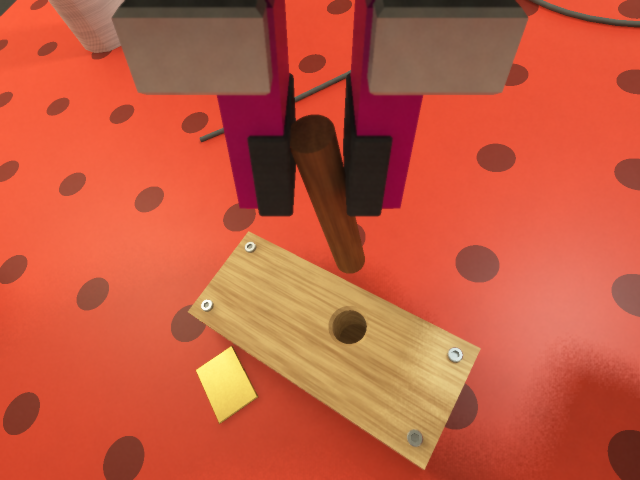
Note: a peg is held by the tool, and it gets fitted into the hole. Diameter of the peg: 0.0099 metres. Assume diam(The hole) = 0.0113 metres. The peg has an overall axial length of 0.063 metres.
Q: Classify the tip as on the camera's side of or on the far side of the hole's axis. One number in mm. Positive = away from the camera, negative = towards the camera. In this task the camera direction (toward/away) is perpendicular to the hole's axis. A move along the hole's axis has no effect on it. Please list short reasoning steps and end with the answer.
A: Tip at [350, 259], hole at [348, 325]
Gap along the axis ≈ 6.0 mm
Pushed straight in, it lands at [352, 267]
Its miss has a component of 53.7 px away from the camera
Scale that way ≈ 2.78 px/mm
Offset = 53.7 / 2.78 = 19.3 mm
=> 19.3
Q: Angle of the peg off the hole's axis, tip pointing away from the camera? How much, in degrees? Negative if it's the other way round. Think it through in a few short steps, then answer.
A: If it were straight, the peg would be seen about 27° from end-on
It's seen about 25° from end-on
Its top leans 27 - 25 = 2° towards the camera, so its tip points away from the camera
=> 2
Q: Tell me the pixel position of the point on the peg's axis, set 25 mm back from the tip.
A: [339, 224]
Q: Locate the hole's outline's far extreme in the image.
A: [343, 310]
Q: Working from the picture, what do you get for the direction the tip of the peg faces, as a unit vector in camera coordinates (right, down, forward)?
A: [0.19, 0.44, 0.88]
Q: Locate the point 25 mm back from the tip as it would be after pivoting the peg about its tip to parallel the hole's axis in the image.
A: [338, 220]
